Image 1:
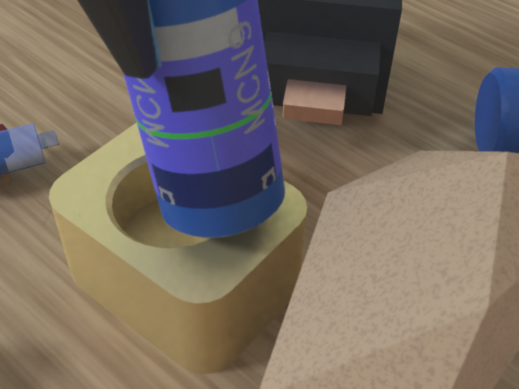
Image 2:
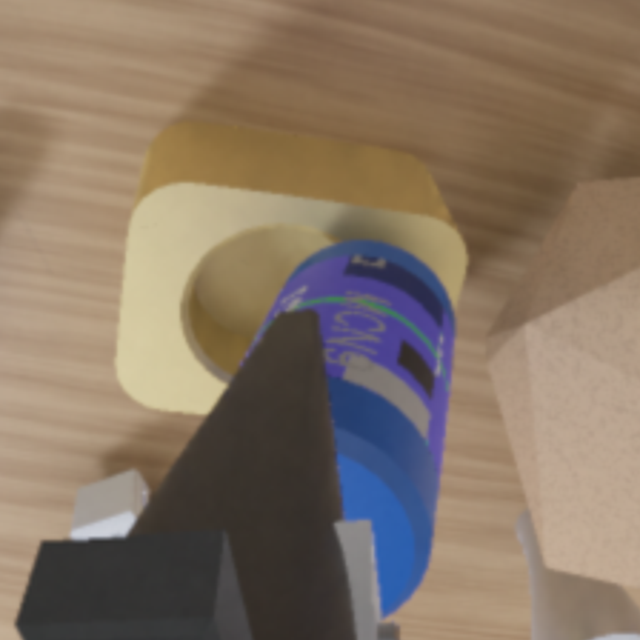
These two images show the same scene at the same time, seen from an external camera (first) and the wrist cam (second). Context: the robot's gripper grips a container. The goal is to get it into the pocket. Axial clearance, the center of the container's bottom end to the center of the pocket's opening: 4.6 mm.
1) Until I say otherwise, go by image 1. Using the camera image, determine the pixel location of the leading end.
(224, 203)

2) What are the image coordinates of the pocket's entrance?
(174, 195)

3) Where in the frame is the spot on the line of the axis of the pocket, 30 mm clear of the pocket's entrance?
(165, 112)

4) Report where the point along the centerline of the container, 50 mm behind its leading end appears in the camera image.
(186, 24)

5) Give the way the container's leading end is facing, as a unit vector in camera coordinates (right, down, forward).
[0.14, 0.81, 0.57]

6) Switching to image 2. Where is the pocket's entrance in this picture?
(279, 314)

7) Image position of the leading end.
(366, 321)

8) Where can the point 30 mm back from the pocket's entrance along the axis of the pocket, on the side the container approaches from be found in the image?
(288, 404)

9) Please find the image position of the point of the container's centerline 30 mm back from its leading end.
(343, 395)

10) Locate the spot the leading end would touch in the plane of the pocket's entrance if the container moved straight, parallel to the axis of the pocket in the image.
(363, 309)

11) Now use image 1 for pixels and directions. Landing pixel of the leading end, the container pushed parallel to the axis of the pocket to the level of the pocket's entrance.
(224, 215)

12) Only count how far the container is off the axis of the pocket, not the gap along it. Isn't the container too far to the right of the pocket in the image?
Yes

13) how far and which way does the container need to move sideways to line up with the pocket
13.3 mm left

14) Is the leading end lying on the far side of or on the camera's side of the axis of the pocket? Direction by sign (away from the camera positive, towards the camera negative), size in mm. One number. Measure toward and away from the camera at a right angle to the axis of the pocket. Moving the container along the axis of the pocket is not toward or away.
-8.6

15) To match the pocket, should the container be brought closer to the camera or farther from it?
Farther

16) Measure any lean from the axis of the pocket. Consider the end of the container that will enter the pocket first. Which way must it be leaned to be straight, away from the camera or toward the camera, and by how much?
Away from the camera, 13°

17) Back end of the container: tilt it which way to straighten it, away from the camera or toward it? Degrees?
Toward the camera, 13°

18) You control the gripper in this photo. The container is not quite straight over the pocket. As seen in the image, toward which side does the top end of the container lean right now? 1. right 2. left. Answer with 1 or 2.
2

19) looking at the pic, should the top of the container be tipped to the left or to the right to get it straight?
right

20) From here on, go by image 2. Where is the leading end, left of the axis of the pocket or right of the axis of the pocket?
Right

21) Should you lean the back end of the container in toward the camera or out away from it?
away
